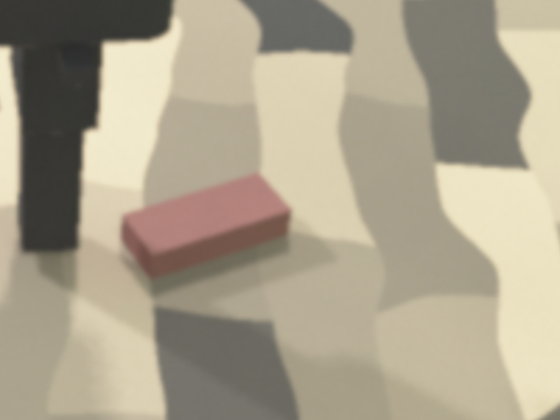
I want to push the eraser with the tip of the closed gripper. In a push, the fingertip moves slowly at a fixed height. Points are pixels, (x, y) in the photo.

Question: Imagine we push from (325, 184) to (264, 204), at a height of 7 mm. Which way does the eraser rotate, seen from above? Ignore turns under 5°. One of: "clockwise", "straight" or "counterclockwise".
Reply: straight
